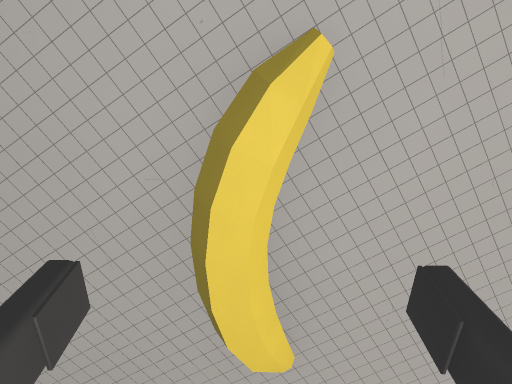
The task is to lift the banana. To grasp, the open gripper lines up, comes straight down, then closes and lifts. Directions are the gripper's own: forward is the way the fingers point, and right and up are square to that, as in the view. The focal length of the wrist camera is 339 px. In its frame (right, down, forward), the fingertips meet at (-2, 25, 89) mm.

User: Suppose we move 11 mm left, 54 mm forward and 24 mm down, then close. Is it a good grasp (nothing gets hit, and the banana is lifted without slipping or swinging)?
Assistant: Yes

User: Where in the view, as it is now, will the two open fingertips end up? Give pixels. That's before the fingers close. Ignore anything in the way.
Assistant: (126, 247) and (322, 249)

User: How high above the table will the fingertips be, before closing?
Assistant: 12 mm

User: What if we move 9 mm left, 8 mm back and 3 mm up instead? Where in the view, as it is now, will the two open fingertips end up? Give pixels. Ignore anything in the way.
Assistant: (26, 297) and (389, 302)
